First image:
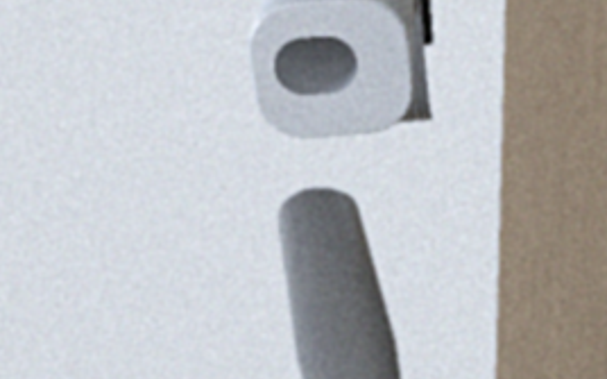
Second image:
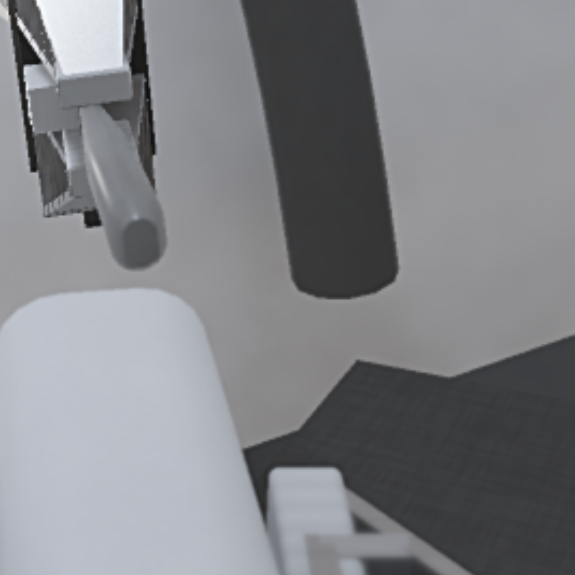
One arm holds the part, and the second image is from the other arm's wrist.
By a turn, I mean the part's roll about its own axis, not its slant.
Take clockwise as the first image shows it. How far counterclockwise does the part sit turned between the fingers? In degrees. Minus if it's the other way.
0.2
